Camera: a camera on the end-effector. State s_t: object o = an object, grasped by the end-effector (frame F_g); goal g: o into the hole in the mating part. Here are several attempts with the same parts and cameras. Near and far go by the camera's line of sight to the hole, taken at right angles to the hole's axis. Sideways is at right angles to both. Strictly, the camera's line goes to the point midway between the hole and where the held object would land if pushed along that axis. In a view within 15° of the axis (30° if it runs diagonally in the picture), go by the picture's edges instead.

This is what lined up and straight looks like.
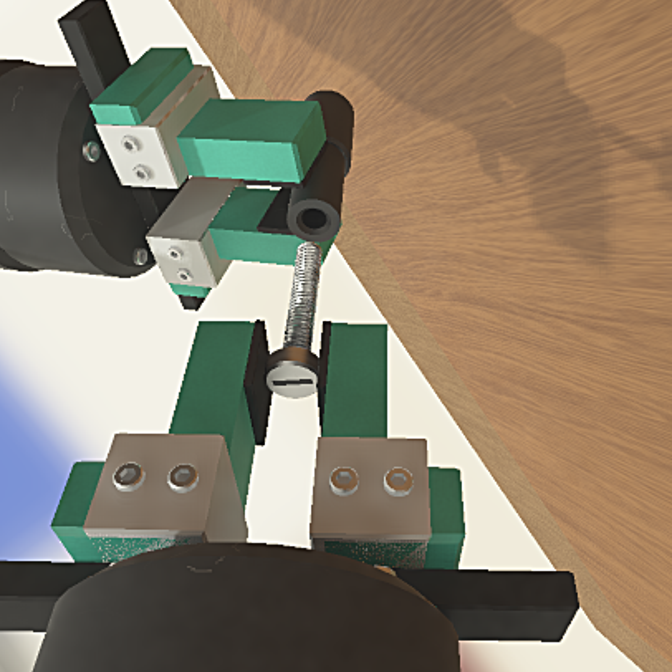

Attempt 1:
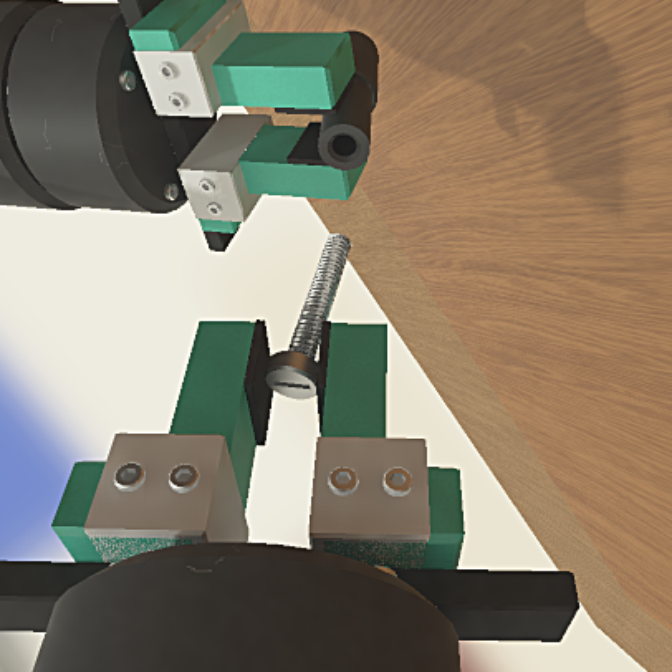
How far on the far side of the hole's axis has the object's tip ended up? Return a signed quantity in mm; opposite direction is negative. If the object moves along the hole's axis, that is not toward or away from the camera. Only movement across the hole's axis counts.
6

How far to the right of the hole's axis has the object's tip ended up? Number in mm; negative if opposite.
1

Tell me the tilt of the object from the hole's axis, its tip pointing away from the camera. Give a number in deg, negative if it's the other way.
-8

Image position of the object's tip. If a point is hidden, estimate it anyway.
[339, 241]

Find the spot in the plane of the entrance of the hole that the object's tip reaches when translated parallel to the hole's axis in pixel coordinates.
[345, 169]

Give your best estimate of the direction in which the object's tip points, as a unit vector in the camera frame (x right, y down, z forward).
[0.21, -0.78, 0.59]

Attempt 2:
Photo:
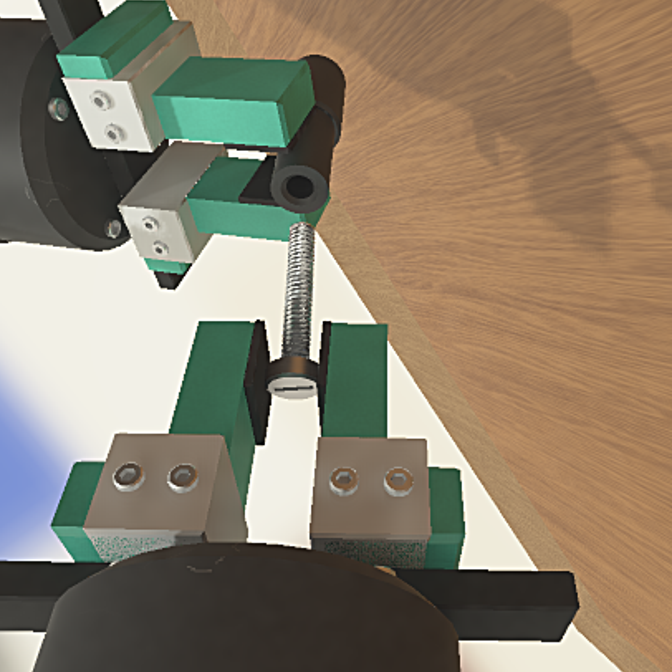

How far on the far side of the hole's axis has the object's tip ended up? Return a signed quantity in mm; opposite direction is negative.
5

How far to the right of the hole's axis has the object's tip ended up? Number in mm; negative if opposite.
2

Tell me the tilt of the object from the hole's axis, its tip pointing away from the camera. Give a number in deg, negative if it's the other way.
-12

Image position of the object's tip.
[302, 229]

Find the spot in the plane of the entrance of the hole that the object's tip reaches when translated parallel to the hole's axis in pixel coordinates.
[305, 210]

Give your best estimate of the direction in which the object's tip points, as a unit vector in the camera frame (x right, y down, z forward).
[-0.01, -0.86, 0.51]

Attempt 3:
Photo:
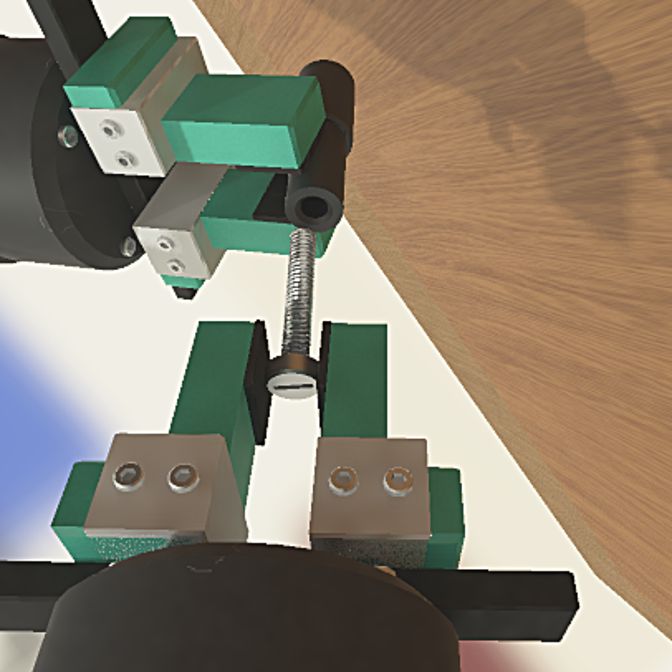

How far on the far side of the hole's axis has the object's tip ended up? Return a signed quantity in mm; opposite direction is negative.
6

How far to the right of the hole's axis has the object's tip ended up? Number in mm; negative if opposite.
-2

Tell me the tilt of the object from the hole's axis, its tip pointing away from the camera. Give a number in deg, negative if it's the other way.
-5

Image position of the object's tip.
[303, 235]

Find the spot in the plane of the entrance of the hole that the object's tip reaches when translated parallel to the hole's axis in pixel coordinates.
[304, 228]

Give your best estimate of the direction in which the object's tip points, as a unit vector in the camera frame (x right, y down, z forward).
[-0.01, -0.82, 0.57]

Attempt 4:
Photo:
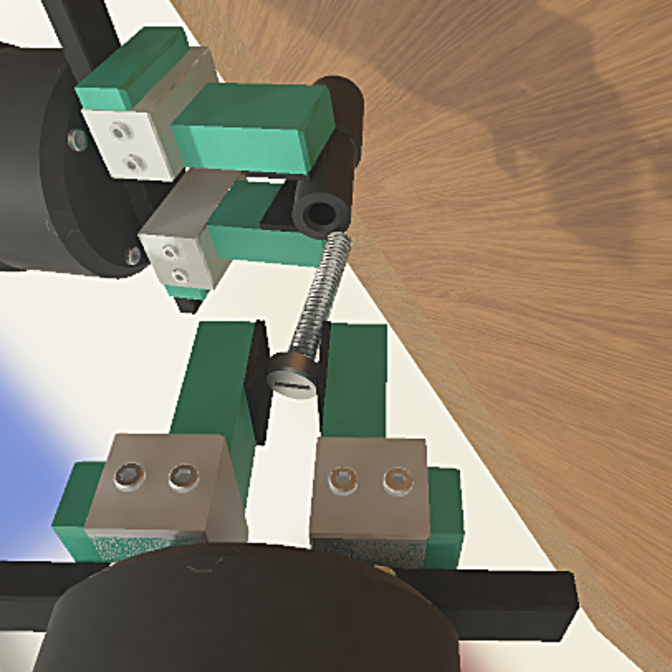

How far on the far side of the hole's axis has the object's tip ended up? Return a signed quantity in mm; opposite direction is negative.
5

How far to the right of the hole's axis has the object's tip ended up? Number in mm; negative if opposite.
5

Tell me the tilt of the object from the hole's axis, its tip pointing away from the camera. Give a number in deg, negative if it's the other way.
-9

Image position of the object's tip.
[340, 239]

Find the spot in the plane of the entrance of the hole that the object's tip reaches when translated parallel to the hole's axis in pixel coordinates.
[340, 237]

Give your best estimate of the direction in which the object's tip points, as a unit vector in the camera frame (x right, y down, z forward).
[0.21, -0.79, 0.57]

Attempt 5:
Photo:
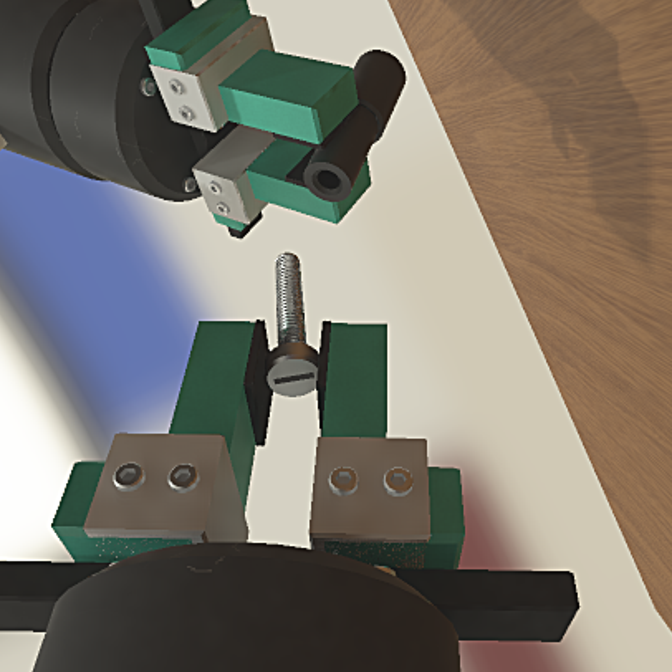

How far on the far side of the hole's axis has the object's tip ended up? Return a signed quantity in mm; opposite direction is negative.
0

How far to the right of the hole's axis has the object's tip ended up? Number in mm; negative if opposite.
0

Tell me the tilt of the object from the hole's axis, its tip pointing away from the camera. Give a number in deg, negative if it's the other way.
21

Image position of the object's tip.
[287, 262]

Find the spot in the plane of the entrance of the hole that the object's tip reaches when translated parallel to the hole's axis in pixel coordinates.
[327, 182]

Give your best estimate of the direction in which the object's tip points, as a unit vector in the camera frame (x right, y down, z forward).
[-0.13, -0.64, 0.76]

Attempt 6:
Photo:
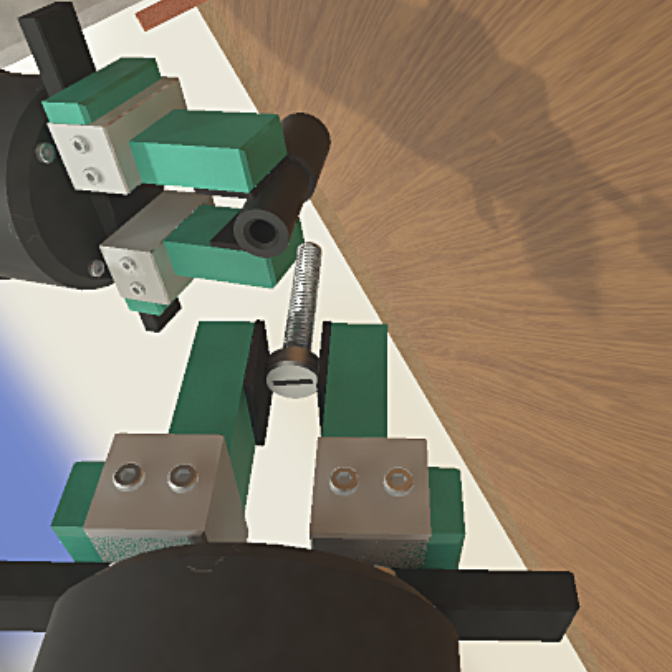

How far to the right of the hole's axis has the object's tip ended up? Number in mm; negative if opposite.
12

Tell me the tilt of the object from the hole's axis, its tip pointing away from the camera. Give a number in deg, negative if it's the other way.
-4

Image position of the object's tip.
[309, 250]

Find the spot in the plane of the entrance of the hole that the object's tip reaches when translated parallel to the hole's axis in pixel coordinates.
[310, 249]

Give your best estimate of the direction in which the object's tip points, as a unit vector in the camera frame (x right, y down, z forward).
[0.02, -0.72, 0.69]
